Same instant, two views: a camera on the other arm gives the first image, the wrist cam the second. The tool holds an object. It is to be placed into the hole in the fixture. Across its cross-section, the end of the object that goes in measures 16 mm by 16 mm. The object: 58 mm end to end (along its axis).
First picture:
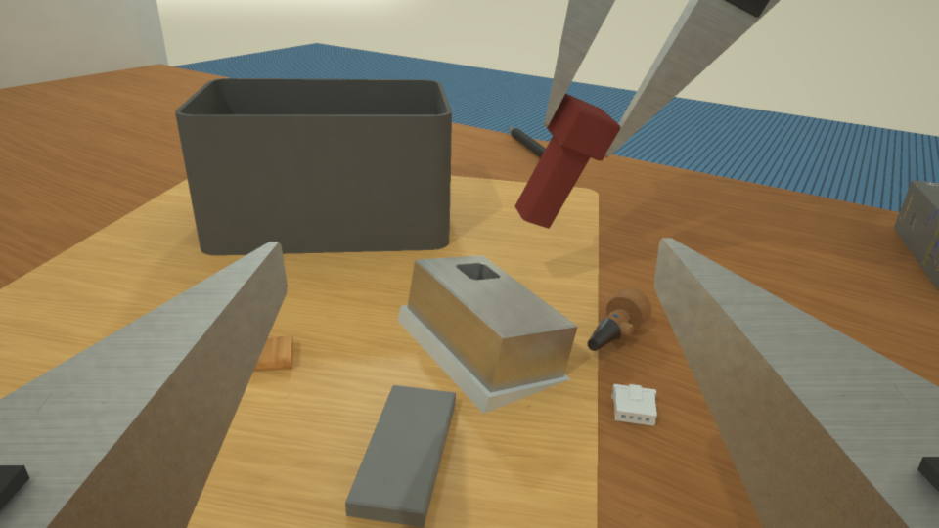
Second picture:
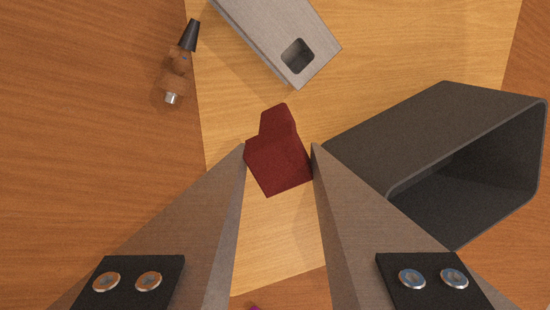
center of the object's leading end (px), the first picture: (532, 216)
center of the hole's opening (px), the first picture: (478, 271)
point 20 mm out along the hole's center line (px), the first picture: (486, 230)
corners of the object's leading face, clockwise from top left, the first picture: (513, 204), (540, 213), (551, 229), (522, 220)
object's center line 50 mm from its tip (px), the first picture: (583, 124)
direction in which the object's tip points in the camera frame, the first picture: [-0.42, 0.80, 0.43]
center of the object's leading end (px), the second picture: (278, 119)
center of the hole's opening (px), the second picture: (298, 56)
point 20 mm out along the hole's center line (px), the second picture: (309, 64)
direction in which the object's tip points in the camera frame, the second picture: [0.00, -0.45, 0.89]
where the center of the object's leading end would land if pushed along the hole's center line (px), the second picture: (268, 105)
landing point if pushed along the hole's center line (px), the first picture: (522, 258)
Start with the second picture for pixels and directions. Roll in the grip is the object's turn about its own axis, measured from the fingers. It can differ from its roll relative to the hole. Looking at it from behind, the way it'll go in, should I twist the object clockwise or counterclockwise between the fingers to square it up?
clockwise
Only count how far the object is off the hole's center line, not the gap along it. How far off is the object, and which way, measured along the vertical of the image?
28.7 mm toward the bottom
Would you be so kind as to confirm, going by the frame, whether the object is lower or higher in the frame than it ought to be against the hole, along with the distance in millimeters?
Lower, 28.7 mm
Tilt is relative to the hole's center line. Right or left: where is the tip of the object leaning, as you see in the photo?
right
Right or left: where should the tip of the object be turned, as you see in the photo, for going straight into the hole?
left
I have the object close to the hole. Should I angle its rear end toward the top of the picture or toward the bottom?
Bottom
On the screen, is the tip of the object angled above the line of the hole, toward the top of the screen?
No
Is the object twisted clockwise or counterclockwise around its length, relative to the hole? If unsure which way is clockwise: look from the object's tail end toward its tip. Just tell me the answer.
clockwise
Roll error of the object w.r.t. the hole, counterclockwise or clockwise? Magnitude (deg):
clockwise, 16 degrees
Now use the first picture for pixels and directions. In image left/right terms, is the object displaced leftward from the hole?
No
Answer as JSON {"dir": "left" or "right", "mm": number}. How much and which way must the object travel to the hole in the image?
{"dir": "left", "mm": 19.4}
